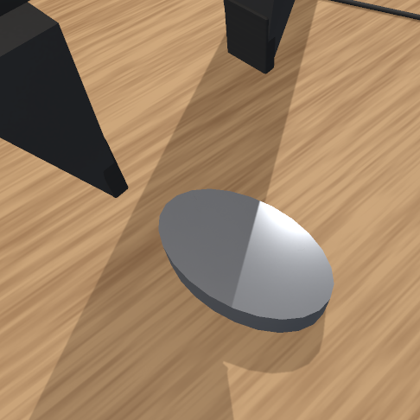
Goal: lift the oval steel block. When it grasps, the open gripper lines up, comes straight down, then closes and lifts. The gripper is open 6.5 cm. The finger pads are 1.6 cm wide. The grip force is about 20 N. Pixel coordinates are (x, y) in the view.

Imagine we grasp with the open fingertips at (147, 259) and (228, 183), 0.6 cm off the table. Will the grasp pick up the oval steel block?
No.
